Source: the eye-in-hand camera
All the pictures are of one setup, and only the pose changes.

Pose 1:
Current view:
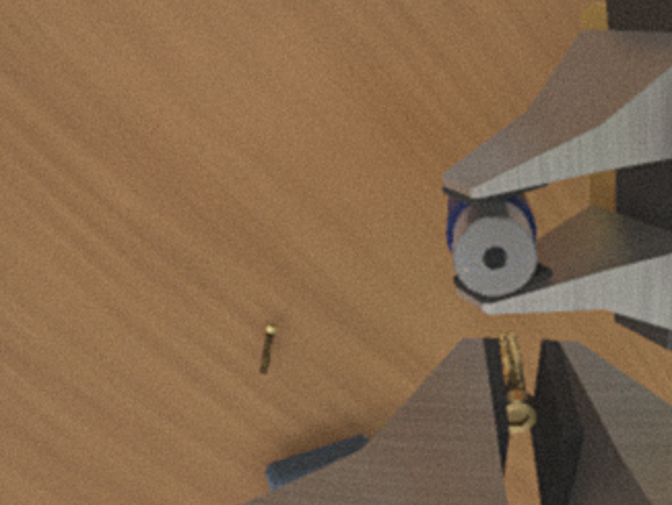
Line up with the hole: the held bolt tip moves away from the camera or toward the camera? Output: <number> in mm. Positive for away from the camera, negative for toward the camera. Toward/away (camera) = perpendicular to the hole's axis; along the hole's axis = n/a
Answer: 0.0
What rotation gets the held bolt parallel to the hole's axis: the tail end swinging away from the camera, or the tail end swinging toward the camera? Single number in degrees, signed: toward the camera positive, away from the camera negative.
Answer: 0
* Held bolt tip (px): (506, 340)
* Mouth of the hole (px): (495, 258)
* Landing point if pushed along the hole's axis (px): (495, 258)
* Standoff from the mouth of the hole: 29.4 mm

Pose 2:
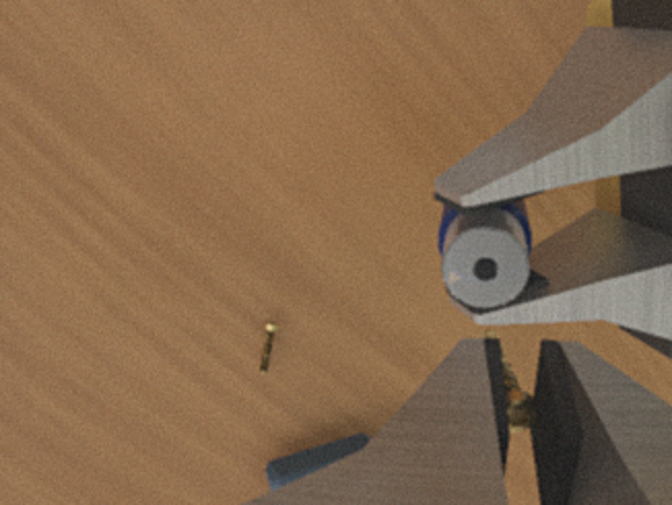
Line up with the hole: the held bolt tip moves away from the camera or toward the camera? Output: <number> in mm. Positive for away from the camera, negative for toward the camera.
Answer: 1.1
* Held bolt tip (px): (486, 338)
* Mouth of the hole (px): (485, 269)
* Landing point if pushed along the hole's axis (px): (486, 263)
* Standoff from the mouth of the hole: 25.1 mm

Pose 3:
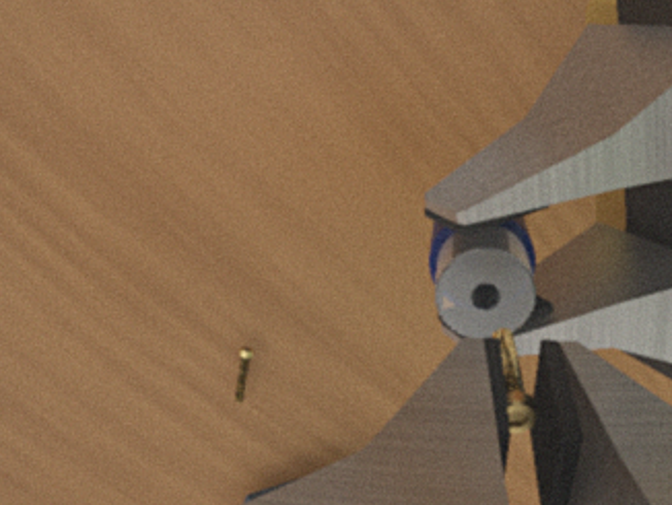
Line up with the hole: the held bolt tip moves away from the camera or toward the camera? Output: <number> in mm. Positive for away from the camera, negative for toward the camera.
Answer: -0.9
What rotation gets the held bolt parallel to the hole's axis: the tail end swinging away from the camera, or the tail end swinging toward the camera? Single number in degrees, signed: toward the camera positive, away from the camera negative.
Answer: 2
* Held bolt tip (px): (502, 336)
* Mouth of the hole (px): (485, 296)
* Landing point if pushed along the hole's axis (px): (497, 300)
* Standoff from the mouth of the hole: 11.0 mm

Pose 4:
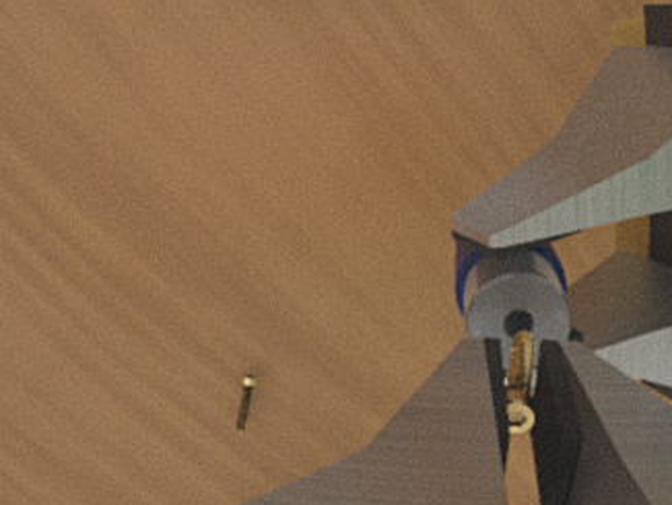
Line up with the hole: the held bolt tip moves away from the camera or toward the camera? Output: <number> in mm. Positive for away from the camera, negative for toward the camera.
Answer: -0.1
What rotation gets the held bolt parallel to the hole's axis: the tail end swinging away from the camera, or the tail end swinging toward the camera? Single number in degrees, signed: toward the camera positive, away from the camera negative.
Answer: 1
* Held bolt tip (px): (524, 340)
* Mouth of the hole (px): (518, 324)
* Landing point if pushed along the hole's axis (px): (520, 324)
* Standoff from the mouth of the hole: 5.0 mm

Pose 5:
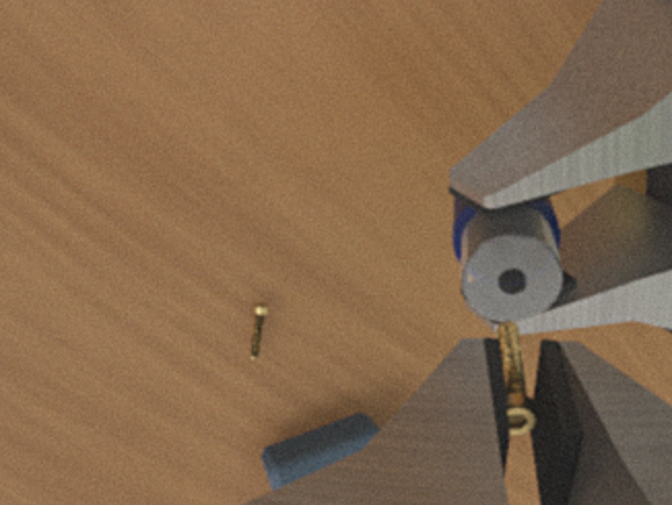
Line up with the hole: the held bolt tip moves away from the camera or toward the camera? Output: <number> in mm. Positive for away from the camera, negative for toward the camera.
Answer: -0.4
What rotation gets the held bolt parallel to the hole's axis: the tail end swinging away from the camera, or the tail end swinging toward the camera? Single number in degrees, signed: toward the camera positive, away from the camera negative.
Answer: 0
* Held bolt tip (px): (507, 329)
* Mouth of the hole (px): (512, 281)
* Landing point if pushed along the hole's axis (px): (503, 284)
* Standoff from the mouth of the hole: 11.1 mm

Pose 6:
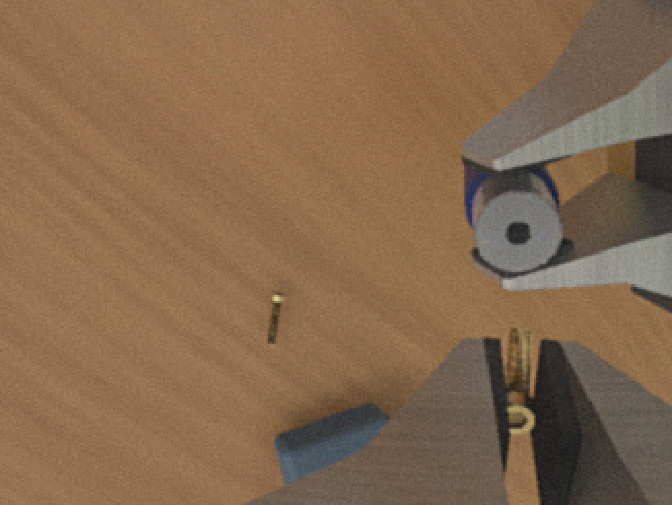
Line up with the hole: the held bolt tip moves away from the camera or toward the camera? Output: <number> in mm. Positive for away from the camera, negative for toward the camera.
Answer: -2.4
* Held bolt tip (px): (519, 334)
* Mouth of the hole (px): (518, 233)
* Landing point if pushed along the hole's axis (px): (505, 248)
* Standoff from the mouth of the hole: 26.5 mm

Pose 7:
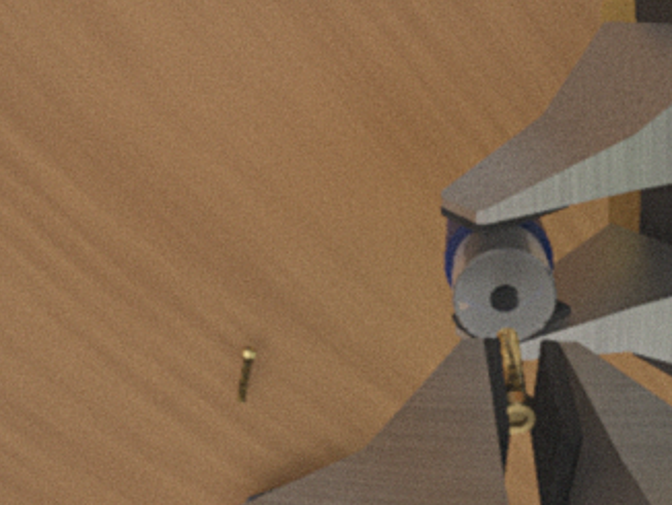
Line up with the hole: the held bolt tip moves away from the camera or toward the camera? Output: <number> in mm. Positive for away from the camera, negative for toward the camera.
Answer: -1.5
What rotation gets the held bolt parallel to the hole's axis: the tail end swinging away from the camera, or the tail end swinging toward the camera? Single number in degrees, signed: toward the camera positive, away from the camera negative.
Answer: 3
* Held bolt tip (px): (507, 336)
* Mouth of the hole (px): (504, 298)
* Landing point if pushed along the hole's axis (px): (503, 308)
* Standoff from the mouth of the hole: 8.3 mm

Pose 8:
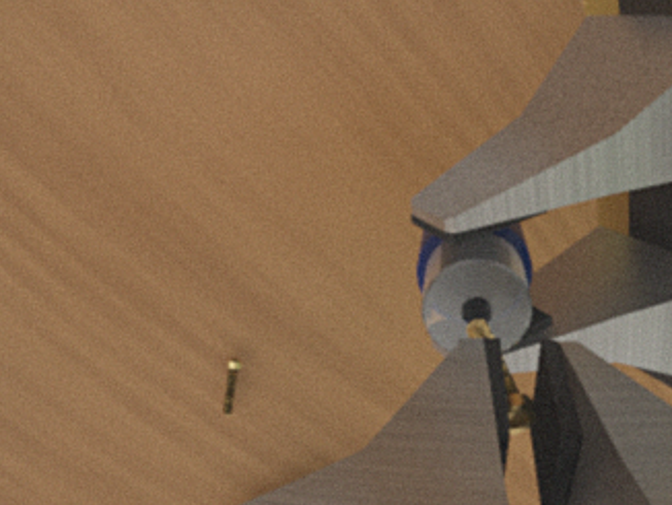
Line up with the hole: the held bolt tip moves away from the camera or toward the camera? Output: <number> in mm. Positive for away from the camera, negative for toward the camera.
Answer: -0.5
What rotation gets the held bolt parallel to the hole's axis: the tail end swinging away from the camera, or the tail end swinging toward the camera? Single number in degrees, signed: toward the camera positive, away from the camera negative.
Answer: 11
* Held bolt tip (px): (477, 327)
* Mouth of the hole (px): (476, 311)
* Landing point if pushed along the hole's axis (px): (476, 315)
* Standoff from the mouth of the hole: 3.5 mm
